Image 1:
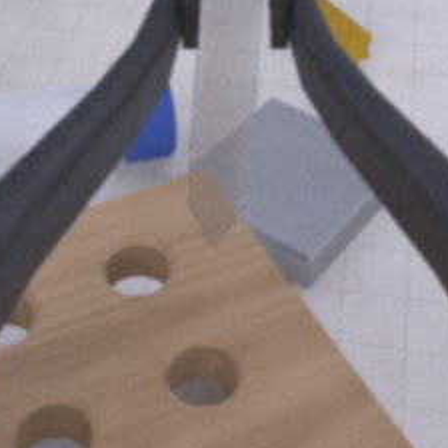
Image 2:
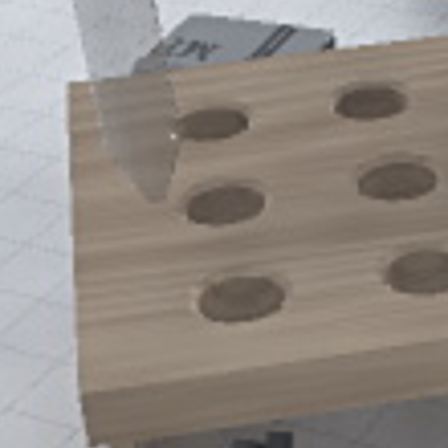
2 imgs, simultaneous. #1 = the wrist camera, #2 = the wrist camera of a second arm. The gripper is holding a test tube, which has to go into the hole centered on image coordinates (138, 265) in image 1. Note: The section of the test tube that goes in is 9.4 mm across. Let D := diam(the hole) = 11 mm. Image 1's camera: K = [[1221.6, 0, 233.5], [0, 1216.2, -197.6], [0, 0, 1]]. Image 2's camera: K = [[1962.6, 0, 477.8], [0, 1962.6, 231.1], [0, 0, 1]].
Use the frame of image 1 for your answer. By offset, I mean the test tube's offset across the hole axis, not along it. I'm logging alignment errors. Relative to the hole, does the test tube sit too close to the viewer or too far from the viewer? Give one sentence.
It sits too close to the viewer.

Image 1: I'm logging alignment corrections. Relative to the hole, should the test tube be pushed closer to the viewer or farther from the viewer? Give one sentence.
It should be pushed farther from the viewer.

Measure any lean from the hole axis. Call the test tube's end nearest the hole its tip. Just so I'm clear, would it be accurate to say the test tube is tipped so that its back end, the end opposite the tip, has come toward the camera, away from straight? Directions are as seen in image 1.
No

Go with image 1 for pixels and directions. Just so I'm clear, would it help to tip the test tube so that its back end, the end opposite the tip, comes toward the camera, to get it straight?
Yes

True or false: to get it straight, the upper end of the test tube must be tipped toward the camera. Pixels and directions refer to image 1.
True

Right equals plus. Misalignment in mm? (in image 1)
12.0 mm

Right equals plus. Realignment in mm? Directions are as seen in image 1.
-12.0 mm

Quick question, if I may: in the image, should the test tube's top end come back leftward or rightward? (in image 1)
It should come back 2.1° leftward.

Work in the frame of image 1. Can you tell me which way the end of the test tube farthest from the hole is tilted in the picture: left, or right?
Right

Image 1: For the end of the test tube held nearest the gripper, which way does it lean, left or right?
right
